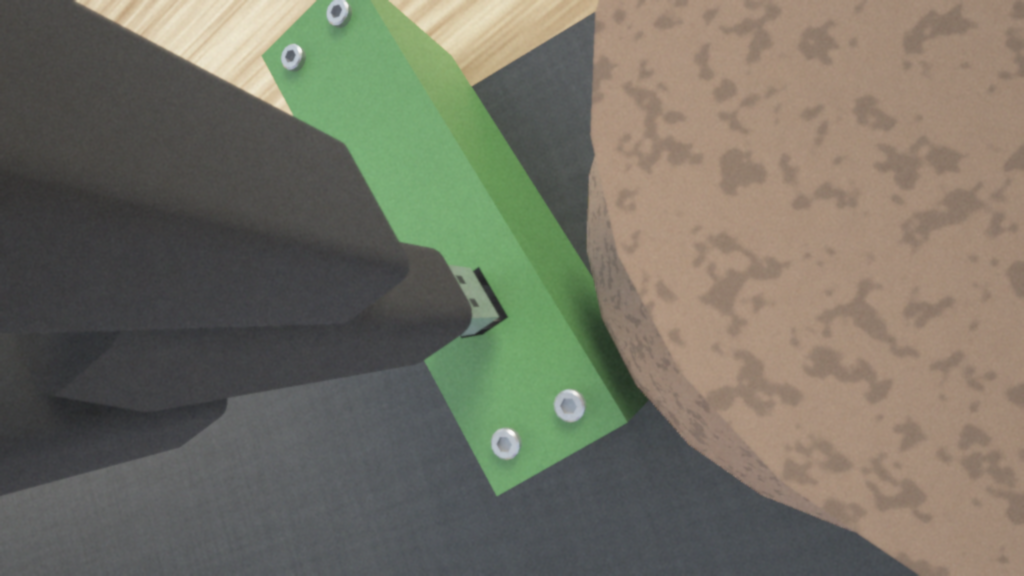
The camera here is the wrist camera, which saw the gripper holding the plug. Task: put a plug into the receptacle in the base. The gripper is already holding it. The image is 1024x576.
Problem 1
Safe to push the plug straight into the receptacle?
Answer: Yes. It's lined up and straight, so slide it straight in.
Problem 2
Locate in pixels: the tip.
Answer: [465, 306]
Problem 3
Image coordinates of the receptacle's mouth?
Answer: [472, 306]
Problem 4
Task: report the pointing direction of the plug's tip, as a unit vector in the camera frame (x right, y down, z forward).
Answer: [0.36, 0.03, 0.93]
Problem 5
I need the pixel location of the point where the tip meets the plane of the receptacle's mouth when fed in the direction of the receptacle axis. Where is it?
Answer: [472, 306]
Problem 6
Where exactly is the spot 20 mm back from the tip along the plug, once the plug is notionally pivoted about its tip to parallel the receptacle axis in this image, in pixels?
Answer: [383, 306]
